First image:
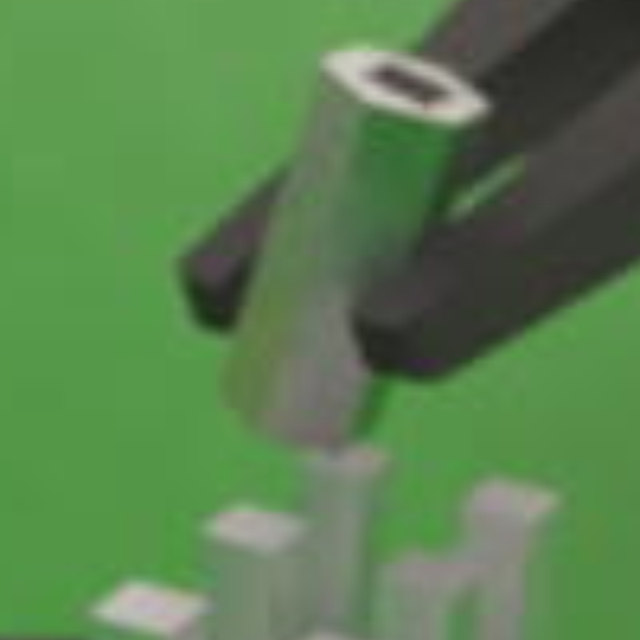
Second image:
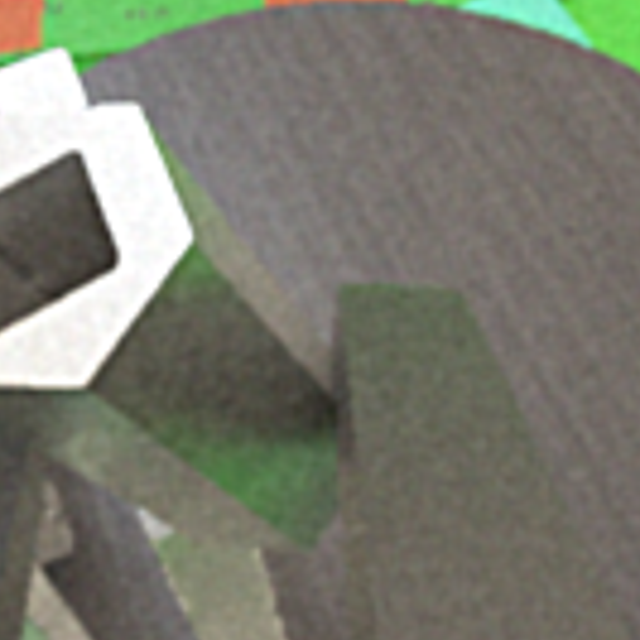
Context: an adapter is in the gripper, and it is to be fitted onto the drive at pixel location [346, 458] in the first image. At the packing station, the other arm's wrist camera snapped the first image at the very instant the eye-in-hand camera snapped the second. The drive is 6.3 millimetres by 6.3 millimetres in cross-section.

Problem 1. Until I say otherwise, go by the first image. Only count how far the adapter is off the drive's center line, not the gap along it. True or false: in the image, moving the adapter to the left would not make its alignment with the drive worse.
False

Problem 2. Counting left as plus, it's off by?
4.6 mm

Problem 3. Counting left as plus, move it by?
-4.6 mm

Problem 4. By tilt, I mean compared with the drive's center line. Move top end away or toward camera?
away

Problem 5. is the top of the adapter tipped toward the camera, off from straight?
yes

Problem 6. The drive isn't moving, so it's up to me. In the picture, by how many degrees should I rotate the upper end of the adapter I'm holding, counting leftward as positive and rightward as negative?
13°

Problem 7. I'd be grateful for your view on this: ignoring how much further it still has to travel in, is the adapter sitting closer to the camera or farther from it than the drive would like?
farther

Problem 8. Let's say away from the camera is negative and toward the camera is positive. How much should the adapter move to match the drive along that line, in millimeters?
+3.4 mm
